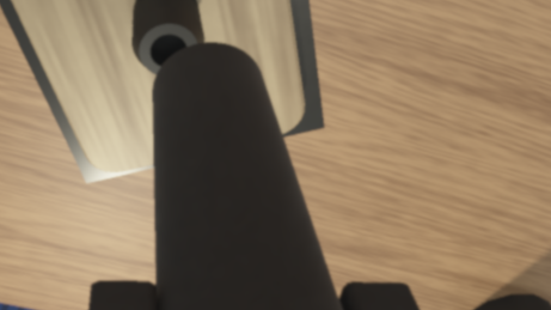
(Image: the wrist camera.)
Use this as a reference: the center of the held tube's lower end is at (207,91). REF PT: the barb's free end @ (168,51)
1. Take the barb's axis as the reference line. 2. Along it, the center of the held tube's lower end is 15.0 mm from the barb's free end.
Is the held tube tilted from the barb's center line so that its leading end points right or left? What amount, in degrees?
0 degrees
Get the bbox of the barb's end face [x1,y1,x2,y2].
[139, 24, 198, 77]
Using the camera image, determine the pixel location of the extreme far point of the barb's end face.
(172,76)
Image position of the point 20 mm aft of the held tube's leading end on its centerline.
(220,167)
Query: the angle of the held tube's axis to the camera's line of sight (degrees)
32
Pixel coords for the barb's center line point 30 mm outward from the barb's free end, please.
(175,147)
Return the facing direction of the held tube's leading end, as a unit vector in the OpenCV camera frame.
[0.01, -0.61, 0.79]
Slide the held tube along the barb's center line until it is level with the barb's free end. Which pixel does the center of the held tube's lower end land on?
(200,50)
